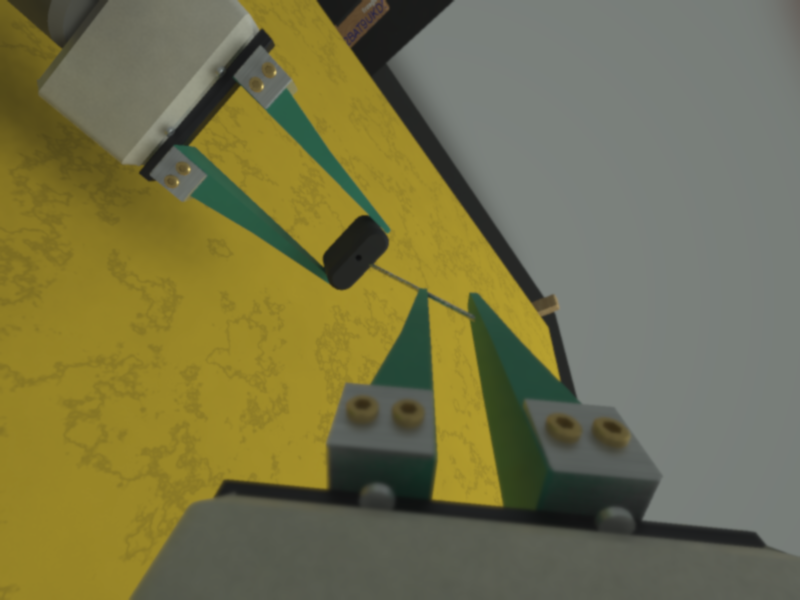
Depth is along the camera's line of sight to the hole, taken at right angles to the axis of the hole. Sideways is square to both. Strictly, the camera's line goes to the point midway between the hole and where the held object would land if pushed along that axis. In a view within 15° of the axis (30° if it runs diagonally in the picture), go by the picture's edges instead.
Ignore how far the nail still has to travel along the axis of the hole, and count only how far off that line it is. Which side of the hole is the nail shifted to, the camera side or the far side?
The far side, 1.7 mm.
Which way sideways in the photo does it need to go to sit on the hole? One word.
left
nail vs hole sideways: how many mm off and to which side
3.2 mm, right
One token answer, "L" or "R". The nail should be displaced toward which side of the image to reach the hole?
L
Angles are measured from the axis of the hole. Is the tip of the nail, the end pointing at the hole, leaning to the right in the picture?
No
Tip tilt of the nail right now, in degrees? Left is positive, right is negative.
+20°
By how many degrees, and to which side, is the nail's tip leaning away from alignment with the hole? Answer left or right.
20 degrees, left
